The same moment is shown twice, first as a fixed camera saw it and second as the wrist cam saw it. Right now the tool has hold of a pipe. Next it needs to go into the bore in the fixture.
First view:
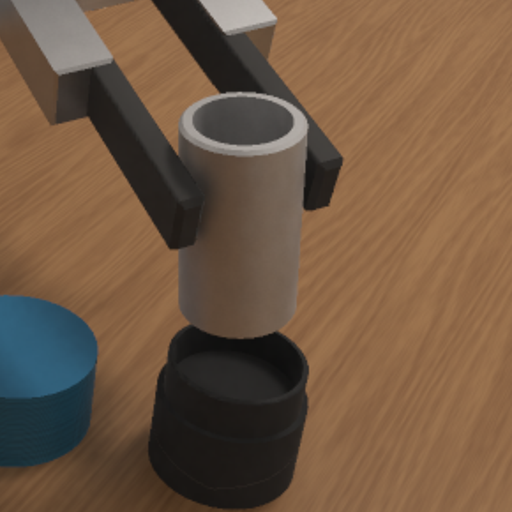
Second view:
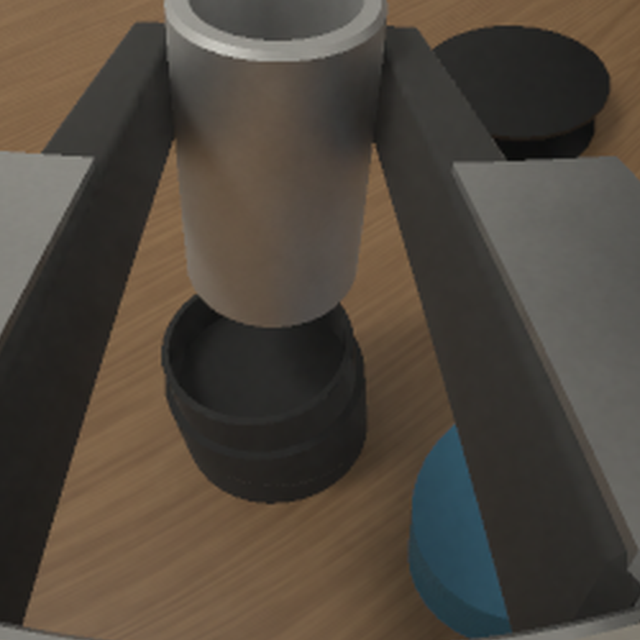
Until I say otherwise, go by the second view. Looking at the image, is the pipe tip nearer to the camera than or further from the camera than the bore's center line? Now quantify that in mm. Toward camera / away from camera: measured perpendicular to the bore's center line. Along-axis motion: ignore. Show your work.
The second view: bottom at (272, 259), bore at (256, 342)
The first view: bottom at (236, 301), bore at (238, 358)
Let g be the gap along the axis, d the offset away from the second view's camera, and s the offset to the right in the second view
s ≈ 6.8 mm
In the second view it looks 15.7 mm out along the axis: 0.59 g + 0.81 d - 0.03 s = 15.7
In the first view it looks 16.0 mm out along the axis: 0.8 g - 0.41 d - 0.43 s = 16.0
Solving: g = 24.6 mm, d = 1.8 mm
Answer: 1.8 mm further
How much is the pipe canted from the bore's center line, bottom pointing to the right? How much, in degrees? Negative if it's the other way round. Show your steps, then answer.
Bottom at (272, 259)
50 mm back along its center line: (275, 50)
If it were straight, that would be at (236, 49)
The difference has a component of 38.0 px to the right
At about 6.3 px/mm, that's 38.0 / 6.3 = 6.0 mm
Its top leans asin(6.0 / 50) = 7° that way, so its bottom points to the left
Answer: -7
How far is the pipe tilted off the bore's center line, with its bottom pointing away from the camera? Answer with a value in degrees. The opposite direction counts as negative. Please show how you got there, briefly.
If it were straight, the pipe would be seen about 42° from end-on
It's seen about 41° from end-on
Its top leans 42 - 41 = 1° nearer to the camera, so its bottom points further from the camera
Answer: 1
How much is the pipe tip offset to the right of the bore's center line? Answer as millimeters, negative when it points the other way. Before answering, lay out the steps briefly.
Bottom at (272, 259), bore at (256, 342)
Gap along the axis ≈ 24.5 mm
Pushed straight in, it lands at (285, 329)
Its miss has a component of 30.8 px to the right
Scale that way ≈ 4.54 px/mm
Offset = 30.8 / 4.54 = 6.8 mm
Answer: 6.8
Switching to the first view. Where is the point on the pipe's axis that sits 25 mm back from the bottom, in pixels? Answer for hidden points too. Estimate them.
(239, 230)
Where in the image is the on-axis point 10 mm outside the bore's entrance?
(243, 331)
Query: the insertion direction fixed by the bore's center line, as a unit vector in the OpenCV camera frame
[-0.07, 0.86, 0.50]
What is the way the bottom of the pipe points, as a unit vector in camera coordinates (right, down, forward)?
[0.05, 0.84, 0.53]
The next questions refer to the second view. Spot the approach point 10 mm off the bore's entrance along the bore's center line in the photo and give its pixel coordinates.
(249, 315)
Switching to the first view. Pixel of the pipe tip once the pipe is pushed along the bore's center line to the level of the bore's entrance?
(225, 368)
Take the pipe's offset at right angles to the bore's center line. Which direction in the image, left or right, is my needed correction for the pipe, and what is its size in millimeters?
Right, 3.4 mm
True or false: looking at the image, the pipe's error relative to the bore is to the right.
False
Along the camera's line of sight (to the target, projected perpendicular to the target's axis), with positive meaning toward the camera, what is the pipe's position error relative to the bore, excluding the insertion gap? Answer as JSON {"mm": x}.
{"mm": 6.2}
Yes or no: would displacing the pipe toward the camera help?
No
